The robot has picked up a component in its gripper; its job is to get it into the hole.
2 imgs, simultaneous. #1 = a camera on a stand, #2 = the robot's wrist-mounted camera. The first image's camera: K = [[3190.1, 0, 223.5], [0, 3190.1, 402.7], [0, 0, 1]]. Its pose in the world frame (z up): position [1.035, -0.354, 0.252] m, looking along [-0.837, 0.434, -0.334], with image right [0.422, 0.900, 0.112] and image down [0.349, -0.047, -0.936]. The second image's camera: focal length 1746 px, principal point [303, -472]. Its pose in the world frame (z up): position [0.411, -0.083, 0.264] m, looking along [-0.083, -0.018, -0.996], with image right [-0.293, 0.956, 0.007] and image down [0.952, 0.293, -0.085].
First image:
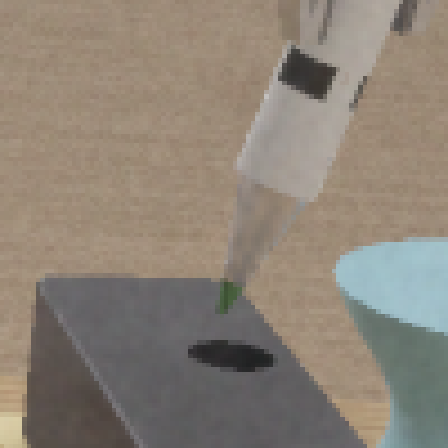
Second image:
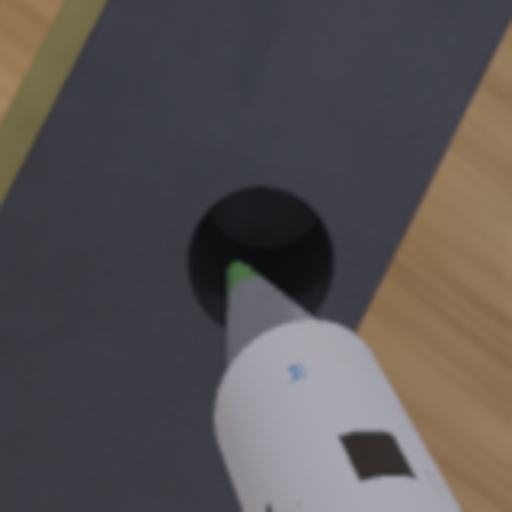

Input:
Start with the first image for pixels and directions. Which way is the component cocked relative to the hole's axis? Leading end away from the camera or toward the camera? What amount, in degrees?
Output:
4.4 degrees toward
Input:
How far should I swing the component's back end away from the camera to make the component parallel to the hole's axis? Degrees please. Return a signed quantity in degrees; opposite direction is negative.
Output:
-4.4
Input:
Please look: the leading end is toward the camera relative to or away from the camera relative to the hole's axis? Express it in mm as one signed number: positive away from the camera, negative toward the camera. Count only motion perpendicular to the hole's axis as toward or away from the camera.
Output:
-0.4
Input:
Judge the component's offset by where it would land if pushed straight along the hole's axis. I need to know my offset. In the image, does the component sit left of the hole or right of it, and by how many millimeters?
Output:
Left of it, 3.4 mm
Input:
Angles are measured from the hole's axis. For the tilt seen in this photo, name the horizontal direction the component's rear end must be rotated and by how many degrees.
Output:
Left, 15.8°
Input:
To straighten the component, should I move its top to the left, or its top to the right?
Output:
Top to the left
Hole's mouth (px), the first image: [231, 356]
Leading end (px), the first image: [220, 313]
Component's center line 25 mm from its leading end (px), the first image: [267, 203]
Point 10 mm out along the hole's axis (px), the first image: [237, 310]
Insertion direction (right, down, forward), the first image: [-0.11, 0.94, 0.33]
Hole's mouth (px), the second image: [260, 262]
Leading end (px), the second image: [236, 269]
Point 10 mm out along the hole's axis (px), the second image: [259, 290]
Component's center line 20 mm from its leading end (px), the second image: [277, 356]
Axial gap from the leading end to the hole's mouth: 9.0 mm
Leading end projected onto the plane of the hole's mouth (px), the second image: [239, 245]
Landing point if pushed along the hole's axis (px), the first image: [215, 354]
